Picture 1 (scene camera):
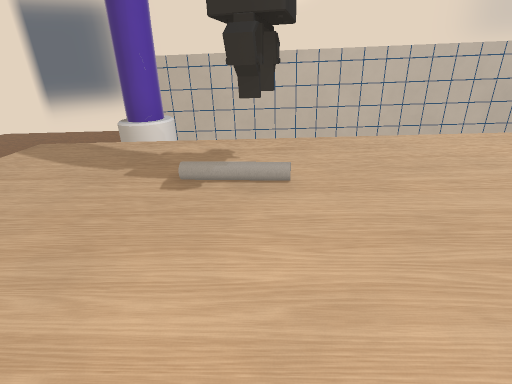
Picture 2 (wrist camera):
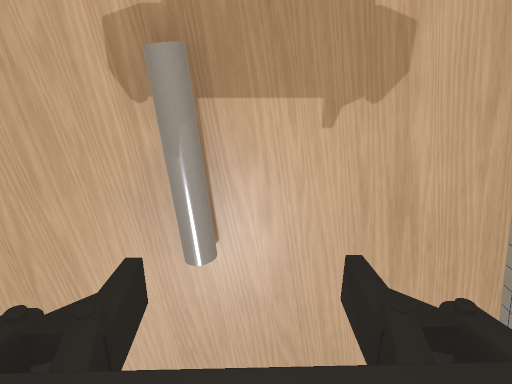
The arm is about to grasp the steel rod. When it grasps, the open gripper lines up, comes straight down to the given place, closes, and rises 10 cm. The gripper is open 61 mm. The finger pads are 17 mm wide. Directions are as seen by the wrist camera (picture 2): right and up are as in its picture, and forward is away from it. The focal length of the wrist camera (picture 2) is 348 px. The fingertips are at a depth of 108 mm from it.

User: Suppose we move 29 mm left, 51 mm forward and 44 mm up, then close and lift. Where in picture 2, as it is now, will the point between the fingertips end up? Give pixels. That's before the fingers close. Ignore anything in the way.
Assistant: (185, 154)

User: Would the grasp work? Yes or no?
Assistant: Yes

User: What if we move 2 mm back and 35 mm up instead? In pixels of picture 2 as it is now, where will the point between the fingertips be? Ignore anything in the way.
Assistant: (244, 167)

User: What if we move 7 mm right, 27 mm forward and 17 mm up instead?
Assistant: (265, 217)

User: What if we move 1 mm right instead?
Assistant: (247, 279)

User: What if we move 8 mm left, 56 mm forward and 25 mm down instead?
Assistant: (231, 303)
